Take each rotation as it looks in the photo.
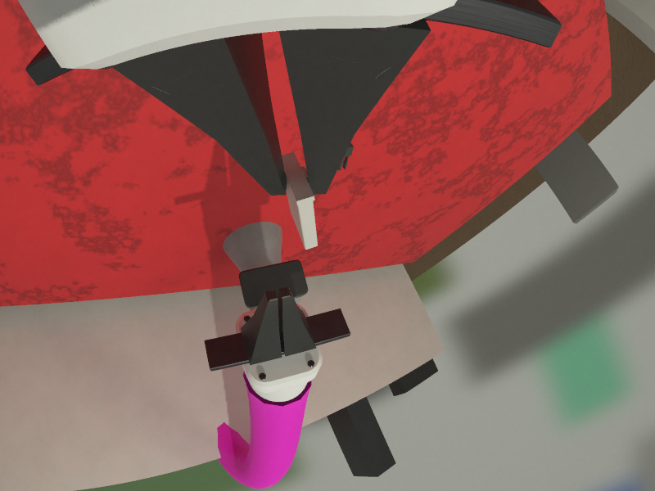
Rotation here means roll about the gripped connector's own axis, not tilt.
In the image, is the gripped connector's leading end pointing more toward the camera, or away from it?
Away
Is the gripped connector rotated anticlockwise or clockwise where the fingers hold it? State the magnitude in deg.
Anticlockwise, 21°
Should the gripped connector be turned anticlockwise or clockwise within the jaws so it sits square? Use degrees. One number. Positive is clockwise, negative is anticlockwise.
21
